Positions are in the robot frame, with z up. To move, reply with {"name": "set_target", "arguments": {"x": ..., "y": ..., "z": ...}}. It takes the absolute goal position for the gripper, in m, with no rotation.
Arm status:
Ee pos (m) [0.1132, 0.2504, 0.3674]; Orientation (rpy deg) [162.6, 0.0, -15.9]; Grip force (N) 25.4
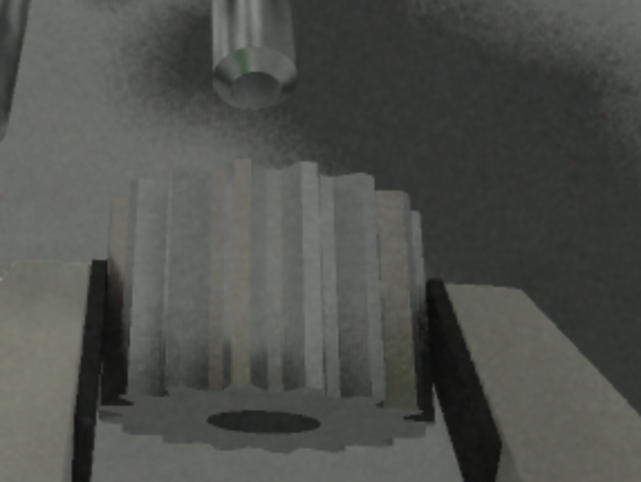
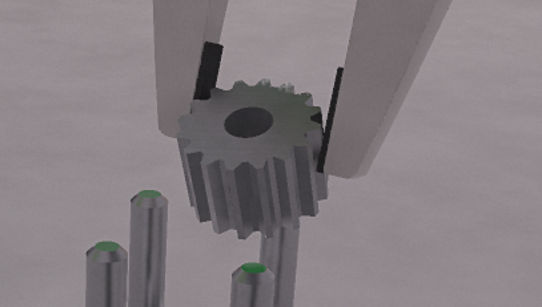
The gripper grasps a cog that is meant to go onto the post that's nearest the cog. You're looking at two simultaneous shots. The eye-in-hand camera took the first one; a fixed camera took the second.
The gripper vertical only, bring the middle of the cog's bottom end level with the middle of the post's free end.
{"name": "set_target", "arguments": {"x": 0.1132, "y": 0.2504, "z": 0.3485}}
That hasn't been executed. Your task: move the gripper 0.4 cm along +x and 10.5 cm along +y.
{"name": "set_target", "arguments": {"x": 0.1172, "y": 0.3554, "z": 0.3674}}
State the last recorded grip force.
25.4 N
